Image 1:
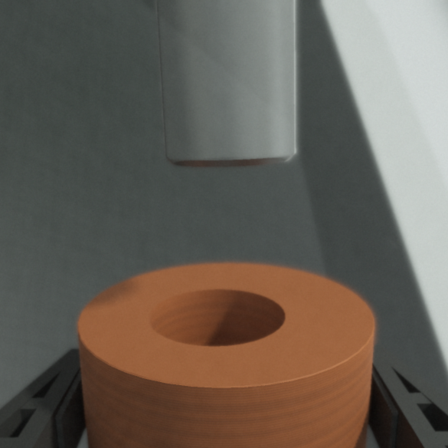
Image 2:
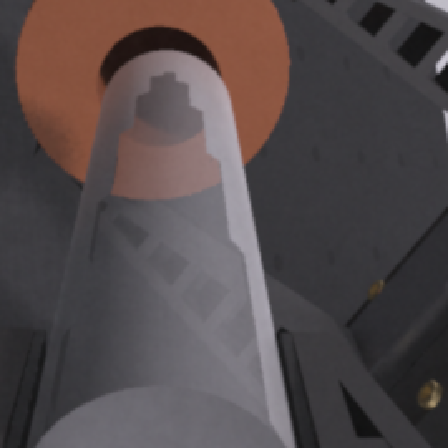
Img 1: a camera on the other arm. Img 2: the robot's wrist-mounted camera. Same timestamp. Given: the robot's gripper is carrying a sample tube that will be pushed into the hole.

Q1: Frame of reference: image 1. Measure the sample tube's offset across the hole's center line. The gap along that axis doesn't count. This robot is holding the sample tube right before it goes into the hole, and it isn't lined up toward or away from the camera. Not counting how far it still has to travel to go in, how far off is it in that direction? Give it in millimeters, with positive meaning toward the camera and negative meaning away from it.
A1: -1.5 mm
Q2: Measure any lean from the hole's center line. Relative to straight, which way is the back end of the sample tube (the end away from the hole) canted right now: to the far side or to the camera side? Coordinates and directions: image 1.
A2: Far side
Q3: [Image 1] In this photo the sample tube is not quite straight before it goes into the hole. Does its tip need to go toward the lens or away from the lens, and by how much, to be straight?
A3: Away from the lens, 2°
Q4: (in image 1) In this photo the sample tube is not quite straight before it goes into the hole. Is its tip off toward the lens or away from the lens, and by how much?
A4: Toward the lens, 2°
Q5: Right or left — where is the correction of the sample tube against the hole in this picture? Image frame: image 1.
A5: Left
